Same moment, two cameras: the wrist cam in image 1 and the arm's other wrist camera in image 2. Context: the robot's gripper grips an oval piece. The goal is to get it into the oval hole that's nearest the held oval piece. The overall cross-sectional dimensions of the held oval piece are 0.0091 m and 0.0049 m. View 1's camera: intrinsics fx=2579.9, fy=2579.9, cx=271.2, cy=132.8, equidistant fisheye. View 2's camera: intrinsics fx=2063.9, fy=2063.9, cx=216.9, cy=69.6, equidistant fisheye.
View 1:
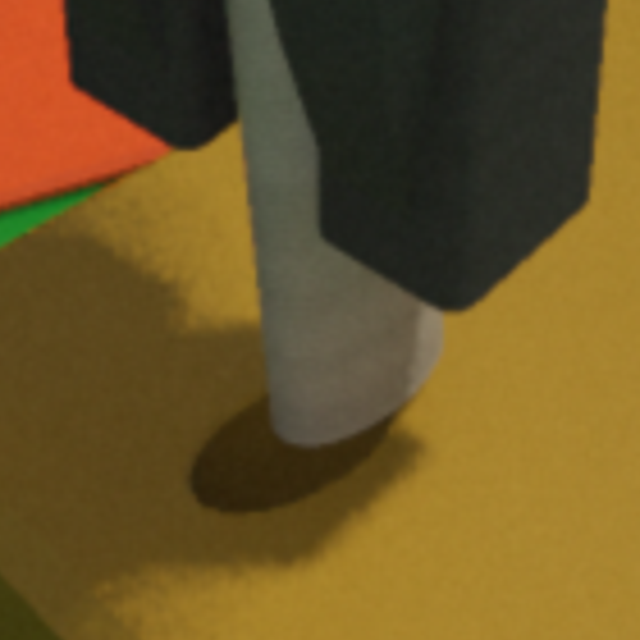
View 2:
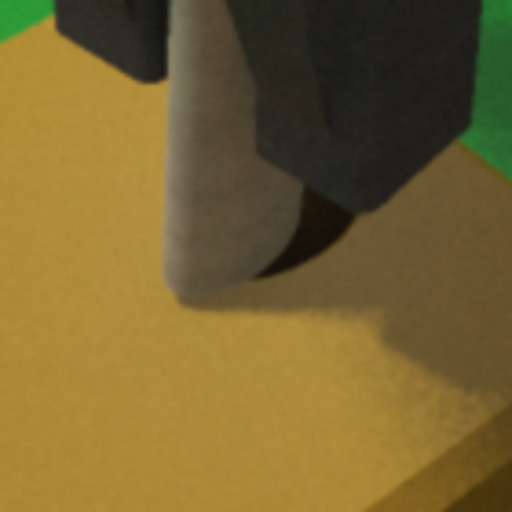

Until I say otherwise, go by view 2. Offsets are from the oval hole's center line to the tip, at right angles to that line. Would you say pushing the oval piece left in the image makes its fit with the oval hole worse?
Yes
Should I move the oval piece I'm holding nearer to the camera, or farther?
I should move it farther.
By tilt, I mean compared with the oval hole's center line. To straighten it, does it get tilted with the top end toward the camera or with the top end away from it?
Top away
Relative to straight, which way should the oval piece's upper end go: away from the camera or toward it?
Its upper end should go away from the camera.
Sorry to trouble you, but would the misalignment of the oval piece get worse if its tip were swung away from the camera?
Yes
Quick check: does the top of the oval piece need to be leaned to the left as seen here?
Yes.
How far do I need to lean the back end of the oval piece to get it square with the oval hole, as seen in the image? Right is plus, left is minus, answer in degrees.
-3°
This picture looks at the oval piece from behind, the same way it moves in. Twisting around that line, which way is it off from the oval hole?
Counterclockwise.
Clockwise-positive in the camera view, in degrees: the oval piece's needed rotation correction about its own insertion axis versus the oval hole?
9°
